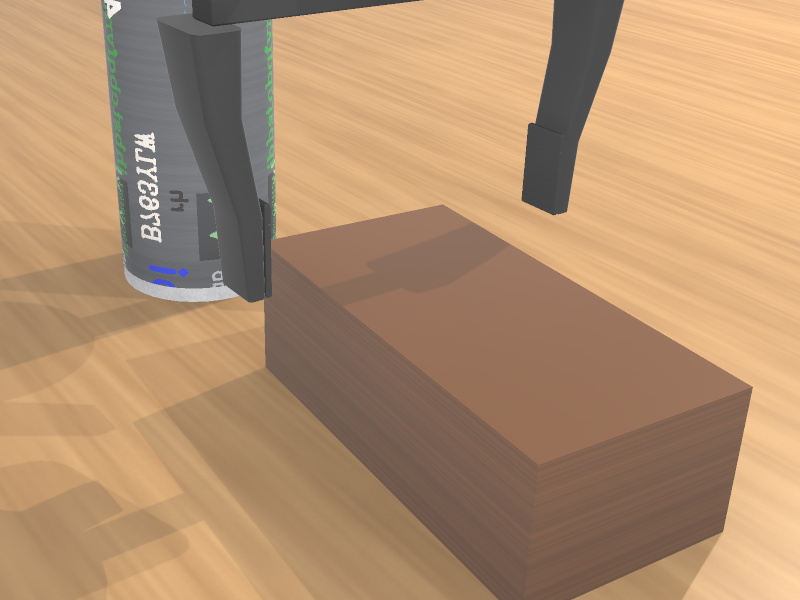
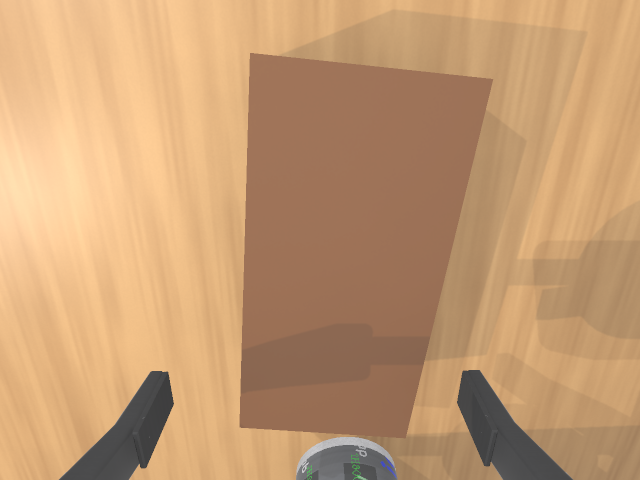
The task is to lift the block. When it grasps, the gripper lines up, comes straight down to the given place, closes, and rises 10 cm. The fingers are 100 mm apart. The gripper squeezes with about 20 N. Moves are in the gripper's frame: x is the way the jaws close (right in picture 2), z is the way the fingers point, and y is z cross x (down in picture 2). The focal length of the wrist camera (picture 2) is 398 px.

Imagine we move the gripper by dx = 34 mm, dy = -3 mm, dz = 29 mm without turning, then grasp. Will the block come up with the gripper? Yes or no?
No

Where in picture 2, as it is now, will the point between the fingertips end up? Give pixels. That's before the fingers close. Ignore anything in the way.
(399, 331)

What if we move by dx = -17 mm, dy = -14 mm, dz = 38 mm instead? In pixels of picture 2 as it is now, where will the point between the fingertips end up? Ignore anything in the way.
(275, 295)

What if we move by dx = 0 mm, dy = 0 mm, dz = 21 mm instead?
(315, 349)

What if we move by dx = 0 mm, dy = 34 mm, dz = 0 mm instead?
(315, 457)

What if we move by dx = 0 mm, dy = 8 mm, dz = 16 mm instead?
(315, 372)
